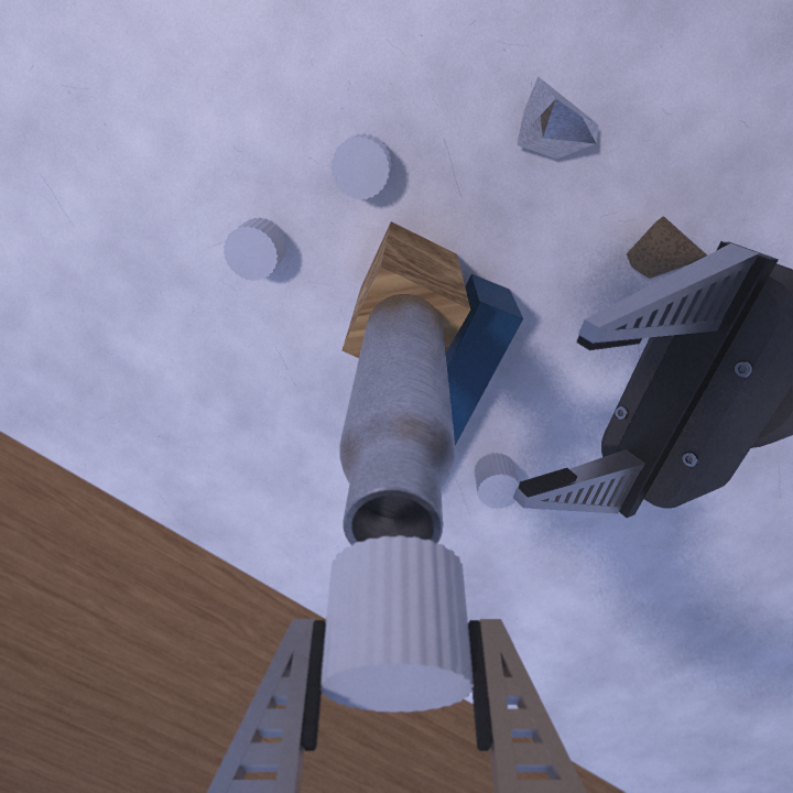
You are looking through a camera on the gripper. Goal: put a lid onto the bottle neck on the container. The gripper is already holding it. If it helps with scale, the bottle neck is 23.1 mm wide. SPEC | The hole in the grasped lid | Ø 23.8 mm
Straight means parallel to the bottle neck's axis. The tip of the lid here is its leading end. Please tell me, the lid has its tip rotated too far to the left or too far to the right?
Too far to the left.
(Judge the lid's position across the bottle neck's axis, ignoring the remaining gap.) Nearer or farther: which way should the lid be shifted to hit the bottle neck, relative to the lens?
Nearer
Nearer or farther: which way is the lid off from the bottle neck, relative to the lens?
Farther
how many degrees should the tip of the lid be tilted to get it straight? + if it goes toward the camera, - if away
-16.6°
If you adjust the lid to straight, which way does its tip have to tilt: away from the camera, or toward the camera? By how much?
Away from the camera, 16.6 degrees
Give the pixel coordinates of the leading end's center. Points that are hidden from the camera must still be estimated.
(396, 569)
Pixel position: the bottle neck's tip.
(392, 528)
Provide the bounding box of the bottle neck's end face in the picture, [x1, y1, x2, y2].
[344, 490, 440, 563]
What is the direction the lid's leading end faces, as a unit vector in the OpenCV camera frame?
[0.00, -0.72, 0.70]
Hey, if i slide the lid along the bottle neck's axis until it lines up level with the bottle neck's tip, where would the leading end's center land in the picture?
(398, 535)
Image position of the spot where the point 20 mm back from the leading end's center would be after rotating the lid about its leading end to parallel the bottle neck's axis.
(393, 653)
